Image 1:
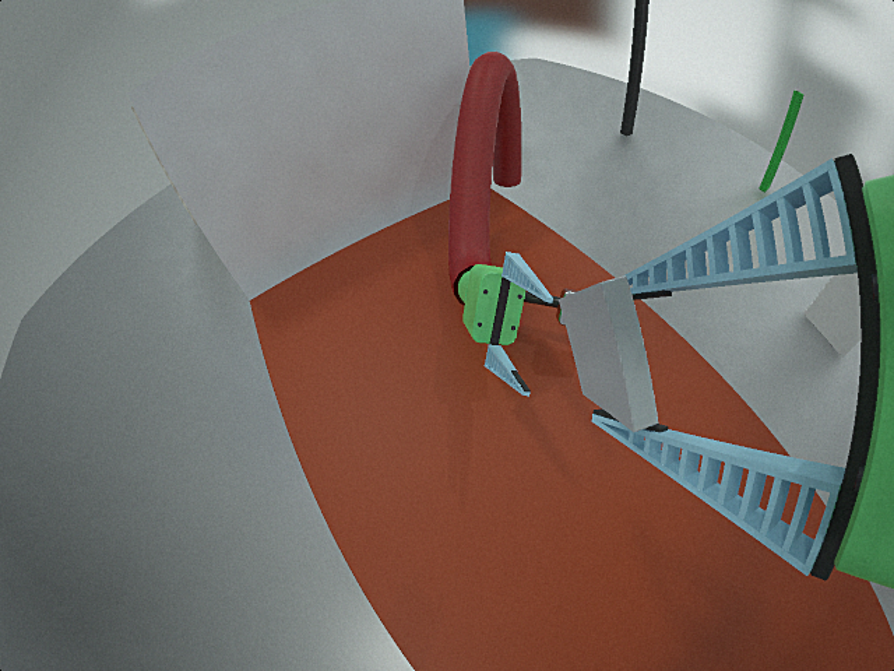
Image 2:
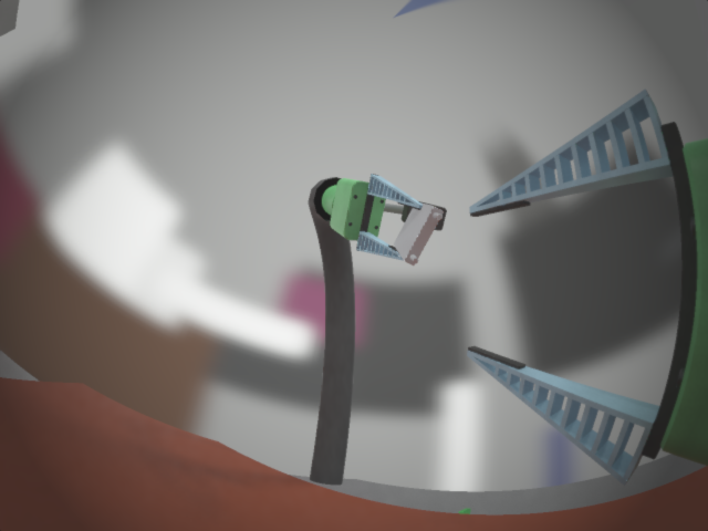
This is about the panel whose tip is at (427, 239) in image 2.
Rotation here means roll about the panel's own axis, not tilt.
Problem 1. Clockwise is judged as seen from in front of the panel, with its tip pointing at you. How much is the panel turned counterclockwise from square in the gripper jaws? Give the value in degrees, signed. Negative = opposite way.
-15.8
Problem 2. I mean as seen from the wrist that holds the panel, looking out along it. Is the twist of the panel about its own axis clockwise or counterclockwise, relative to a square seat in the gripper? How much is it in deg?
counterclockwise, 15.8°
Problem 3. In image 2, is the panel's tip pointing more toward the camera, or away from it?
toward
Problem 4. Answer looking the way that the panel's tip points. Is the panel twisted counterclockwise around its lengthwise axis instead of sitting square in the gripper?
yes
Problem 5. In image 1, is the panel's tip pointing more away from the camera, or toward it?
away
